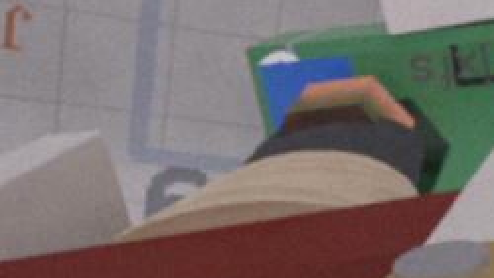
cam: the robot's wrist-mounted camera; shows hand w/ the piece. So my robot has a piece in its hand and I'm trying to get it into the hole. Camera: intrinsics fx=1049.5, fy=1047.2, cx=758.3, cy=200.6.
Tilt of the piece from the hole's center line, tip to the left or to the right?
left

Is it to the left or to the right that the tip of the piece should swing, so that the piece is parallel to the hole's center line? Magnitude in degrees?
9° right

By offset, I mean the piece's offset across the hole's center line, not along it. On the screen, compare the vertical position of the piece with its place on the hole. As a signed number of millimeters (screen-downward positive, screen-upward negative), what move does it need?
+4.5 mm

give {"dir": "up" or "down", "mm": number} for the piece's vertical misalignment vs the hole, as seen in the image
{"dir": "up", "mm": 4.5}

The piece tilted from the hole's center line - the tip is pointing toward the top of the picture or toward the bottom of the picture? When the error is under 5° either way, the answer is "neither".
neither

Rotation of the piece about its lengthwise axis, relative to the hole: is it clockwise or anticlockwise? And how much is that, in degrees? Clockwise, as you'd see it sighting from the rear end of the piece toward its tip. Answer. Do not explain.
0°

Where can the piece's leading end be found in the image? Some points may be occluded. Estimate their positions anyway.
(353, 129)

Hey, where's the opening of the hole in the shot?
(388, 152)

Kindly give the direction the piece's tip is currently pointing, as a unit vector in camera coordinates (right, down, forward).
[-0.24, -0.30, 0.92]

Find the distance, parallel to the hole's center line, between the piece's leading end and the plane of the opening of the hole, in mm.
4.3 mm

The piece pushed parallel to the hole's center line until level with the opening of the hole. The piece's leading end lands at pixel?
(361, 122)
